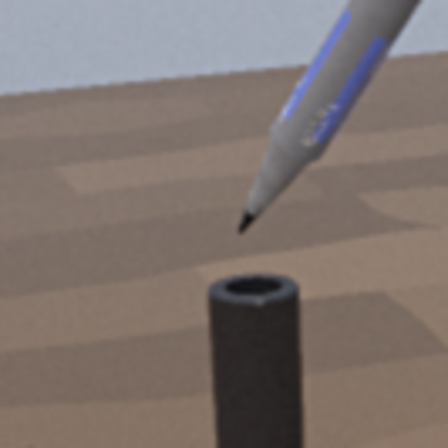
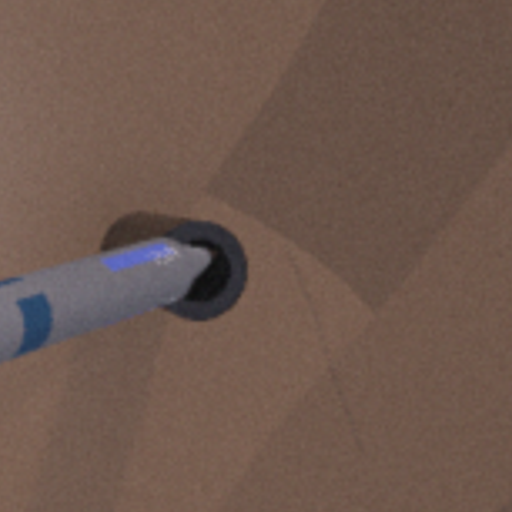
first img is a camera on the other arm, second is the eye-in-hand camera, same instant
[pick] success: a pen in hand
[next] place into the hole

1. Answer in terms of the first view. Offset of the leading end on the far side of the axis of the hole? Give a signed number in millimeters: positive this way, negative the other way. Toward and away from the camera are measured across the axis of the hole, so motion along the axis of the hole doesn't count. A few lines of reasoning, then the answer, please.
The first view: leading end at x=239, y=232, hole at x=253, y=286
The second view: leading end at x=214, y=254, hole at x=199, y=270
Let g be the gap along the axis, d the offset away from the first view's camera, and s the offset to the right in the first view
s ≈ -1.7 mm
In the first view it looks 8.1 mm out along the axis: 0.95 g + 0.3 d = 8.1
In the second view it looks 1.2 mm out along the axis: 0.22 g + 0.77 d - 0.6 s = 1.2
Solving: g = 9.3 mm, d = -2.4 mm
Answer: -2.4
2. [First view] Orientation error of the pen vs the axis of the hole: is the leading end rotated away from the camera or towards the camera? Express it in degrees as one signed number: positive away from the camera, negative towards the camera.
18
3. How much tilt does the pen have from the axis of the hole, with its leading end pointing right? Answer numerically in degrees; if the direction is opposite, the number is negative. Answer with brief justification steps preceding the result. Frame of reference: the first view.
Leading end at x=239, y=232
30 mm back along its center line: x=341, y=71
If it were straight, that would be at x=229, y=25
The difference has a component of 107.9 px right
At about 7.11 px/mm, that's 107.9 / 7.11 = 15.2 mm
Its tail end leans asin(15.2 / 30) = 30° that way, so its leading end points left
Answer: -30
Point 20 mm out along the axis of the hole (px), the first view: x=247, y=156
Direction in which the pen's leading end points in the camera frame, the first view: [-0.49, 0.66, 0.57]
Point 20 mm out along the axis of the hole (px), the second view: x=231, y=280
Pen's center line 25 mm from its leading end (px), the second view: x=137, y=278
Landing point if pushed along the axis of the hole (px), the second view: x=200, y=250
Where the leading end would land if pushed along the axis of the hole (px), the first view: x=242, y=291
